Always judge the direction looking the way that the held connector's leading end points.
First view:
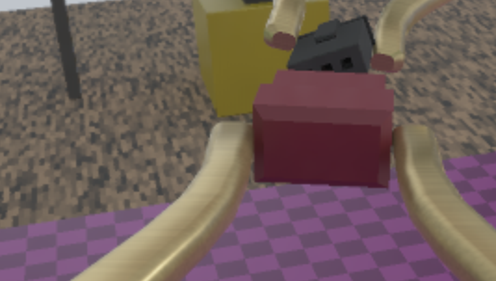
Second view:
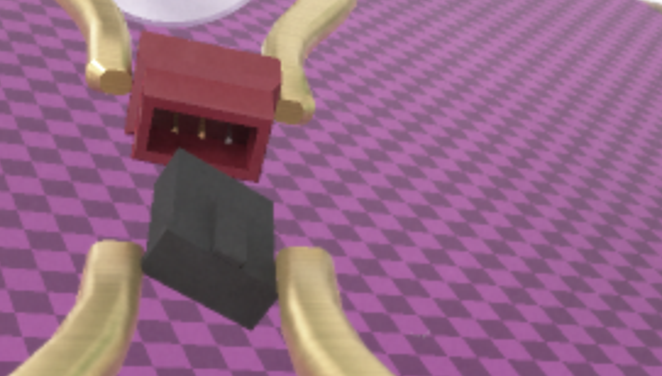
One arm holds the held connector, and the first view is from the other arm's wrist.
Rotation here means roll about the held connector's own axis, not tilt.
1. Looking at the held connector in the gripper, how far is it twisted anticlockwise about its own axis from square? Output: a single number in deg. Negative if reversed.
-31
